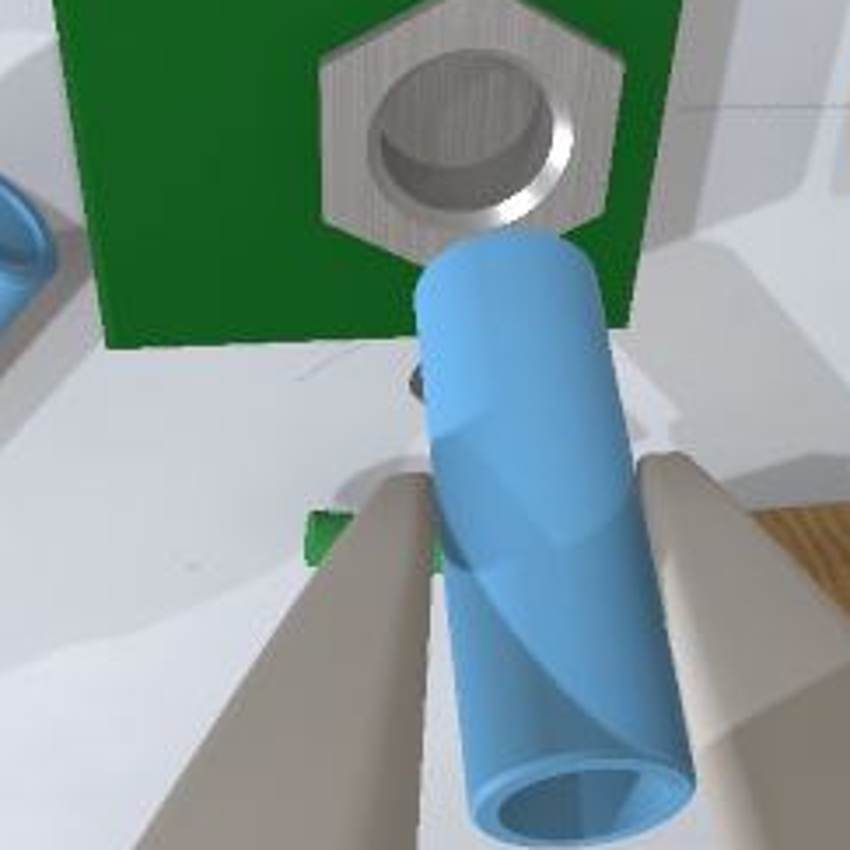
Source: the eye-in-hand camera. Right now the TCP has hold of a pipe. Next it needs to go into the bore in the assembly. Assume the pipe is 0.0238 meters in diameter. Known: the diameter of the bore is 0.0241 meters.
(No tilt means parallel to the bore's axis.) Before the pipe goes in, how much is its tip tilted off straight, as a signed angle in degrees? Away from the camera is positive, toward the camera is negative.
-9°
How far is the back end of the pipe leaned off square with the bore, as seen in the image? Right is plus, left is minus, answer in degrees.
-4°
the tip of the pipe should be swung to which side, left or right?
left
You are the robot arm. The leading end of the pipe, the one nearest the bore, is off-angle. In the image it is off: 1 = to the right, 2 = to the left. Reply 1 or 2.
1
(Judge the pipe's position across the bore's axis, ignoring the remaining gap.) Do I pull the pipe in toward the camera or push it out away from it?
Pull it in toward the camera, 7.9 mm.
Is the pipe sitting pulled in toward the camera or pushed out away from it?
Pushed out away from the camera, 7.9 mm.
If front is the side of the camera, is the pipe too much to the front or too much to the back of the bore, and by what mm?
Too much to the back, 7.9 mm.
